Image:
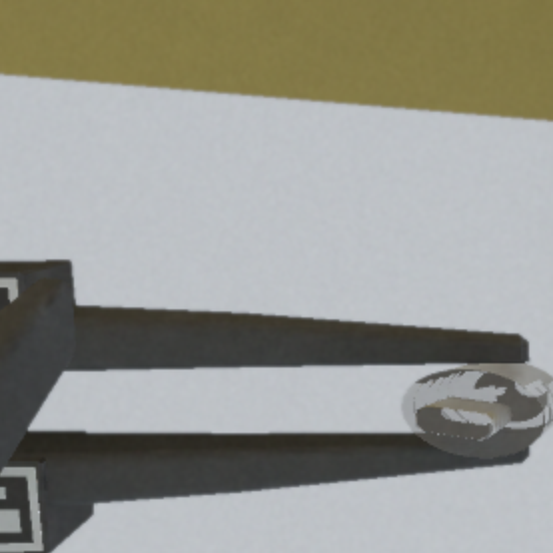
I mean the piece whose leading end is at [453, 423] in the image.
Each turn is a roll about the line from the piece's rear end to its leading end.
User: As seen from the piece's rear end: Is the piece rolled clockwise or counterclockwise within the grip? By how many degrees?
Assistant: counterclockwise, 7°

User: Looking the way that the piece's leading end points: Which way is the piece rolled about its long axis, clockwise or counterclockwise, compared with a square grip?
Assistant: counterclockwise

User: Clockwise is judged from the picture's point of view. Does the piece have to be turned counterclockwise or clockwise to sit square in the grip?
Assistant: counterclockwise
